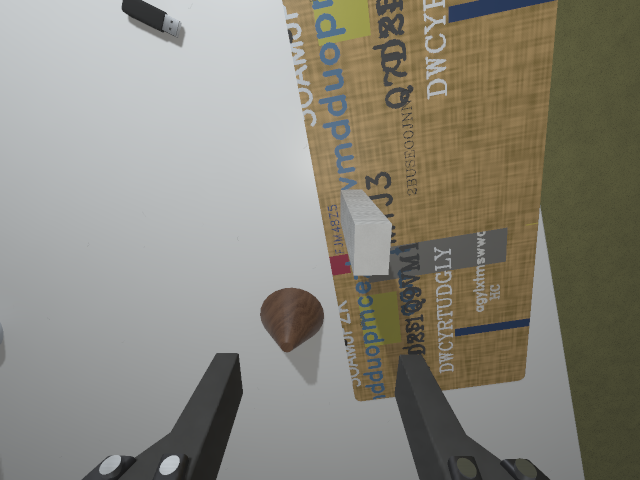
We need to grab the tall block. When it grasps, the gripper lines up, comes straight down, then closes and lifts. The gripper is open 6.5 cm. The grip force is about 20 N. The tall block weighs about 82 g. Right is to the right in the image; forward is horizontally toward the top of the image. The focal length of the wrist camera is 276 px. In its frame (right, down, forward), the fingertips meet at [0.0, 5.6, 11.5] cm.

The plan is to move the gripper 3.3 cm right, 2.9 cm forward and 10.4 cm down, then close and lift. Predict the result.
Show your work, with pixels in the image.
Open fingertips: [320, 232] and [408, 232]
Their height above the table: 8.7 cm
Way in: clear.
The fingers overlap it by 3.8 cm from their tips.
Width at the pads: 2.1 cm
Once gripped, the pads press on it head-on.
Weight: about 82 g
Center of mass: [358, 222], 0.1 cm horizontally from the middle of where it's gripped
The pads can hold that.
Answer: It's held firmly, and lifts cleanly.
